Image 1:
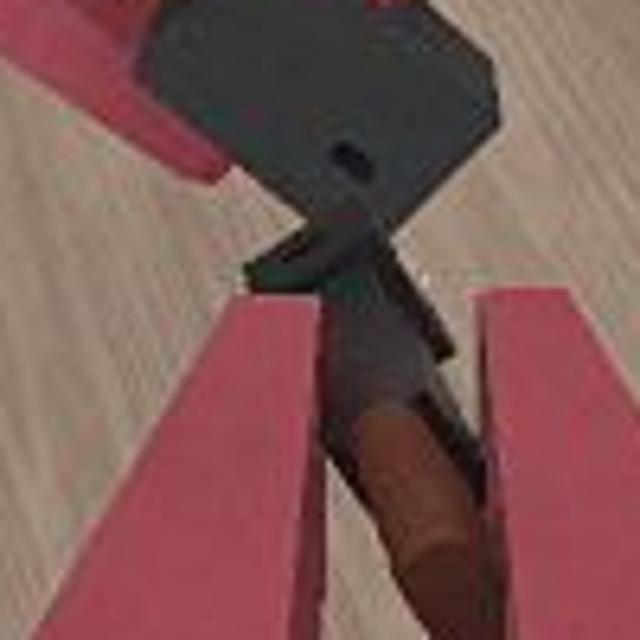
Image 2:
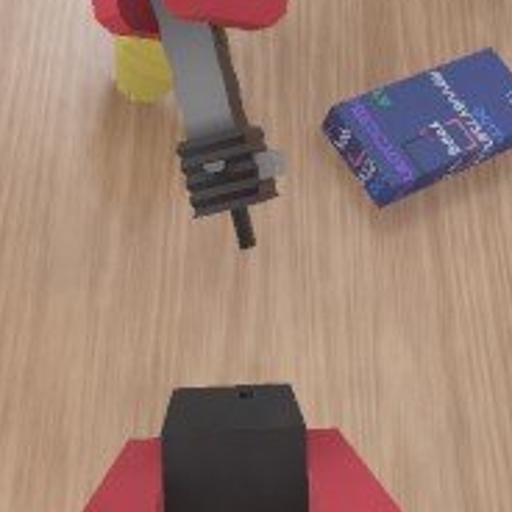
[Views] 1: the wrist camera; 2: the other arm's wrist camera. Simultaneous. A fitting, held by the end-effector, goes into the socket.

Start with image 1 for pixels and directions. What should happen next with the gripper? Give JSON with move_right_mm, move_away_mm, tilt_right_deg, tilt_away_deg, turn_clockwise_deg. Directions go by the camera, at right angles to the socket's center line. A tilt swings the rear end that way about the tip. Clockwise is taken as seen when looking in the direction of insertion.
{"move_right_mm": 1.0, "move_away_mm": -0.4, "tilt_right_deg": -7, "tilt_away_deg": 10, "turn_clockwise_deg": -16}

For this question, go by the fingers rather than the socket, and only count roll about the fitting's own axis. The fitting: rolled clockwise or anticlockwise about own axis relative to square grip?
anticlockwise

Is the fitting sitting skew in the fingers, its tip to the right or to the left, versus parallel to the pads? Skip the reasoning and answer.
left

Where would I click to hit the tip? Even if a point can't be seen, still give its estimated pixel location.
[333, 271]

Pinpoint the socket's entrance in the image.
[353, 163]

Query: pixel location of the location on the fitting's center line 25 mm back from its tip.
[377, 383]

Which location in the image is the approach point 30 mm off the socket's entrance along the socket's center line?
[345, 337]

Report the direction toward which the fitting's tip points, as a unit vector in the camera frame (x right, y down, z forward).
[-0.21, -0.12, 0.97]

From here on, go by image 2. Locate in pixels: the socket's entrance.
[247, 394]

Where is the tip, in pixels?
[248, 247]

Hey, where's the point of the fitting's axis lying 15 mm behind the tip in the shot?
[218, 131]

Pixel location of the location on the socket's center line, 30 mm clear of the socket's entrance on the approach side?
[237, 162]

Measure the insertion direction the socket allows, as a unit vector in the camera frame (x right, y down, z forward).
[0.03, 0.99, 0.13]

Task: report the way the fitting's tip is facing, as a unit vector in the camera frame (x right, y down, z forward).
[0.24, 0.96, 0.16]

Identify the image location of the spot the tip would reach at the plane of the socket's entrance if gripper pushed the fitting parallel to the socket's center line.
[254, 395]

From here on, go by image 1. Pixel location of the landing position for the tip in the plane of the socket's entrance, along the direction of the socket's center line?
[340, 167]
